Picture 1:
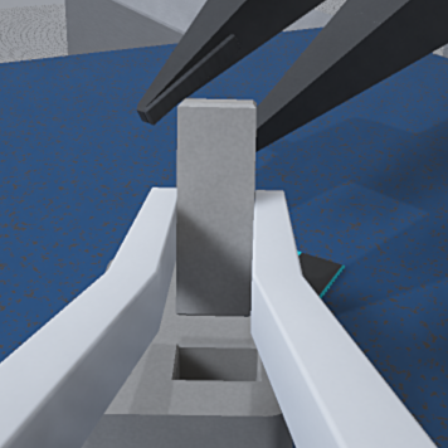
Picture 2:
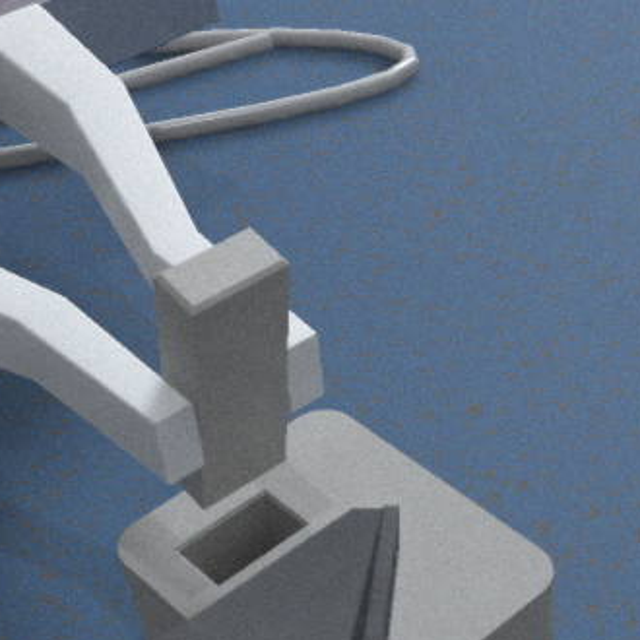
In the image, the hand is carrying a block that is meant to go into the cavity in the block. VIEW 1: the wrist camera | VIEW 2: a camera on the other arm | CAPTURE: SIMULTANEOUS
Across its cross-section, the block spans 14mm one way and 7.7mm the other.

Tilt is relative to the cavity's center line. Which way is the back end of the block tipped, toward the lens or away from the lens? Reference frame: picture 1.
Away from the lens

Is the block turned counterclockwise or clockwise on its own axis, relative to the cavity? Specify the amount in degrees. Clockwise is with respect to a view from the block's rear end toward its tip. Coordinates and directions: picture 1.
clockwise, 2°

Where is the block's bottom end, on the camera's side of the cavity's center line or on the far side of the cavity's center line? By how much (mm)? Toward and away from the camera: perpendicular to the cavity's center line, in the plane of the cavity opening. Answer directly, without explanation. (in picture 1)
camera's side, 0.6 mm

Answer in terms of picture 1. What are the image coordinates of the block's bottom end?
(215, 309)

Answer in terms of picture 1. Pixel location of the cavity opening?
(217, 361)

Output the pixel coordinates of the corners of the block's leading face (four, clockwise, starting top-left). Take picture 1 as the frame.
(183, 301), (249, 302), (248, 316), (179, 315)

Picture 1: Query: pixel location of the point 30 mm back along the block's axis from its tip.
(217, 152)

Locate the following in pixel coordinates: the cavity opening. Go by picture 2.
(241, 536)

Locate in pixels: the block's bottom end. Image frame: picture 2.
(228, 470)

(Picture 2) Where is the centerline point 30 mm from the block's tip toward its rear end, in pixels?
(223, 322)

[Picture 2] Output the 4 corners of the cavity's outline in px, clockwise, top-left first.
(177, 549), (264, 492), (305, 523), (217, 584)

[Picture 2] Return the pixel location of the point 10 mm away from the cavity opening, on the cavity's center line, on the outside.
(230, 487)

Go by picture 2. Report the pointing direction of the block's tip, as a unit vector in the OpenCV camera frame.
[-0.11, 0.60, 0.79]

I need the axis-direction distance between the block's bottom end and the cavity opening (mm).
12.5 mm

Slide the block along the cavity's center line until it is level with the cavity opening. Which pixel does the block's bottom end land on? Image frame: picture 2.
(242, 532)

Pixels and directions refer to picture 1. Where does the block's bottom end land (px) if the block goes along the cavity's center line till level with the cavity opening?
(214, 363)
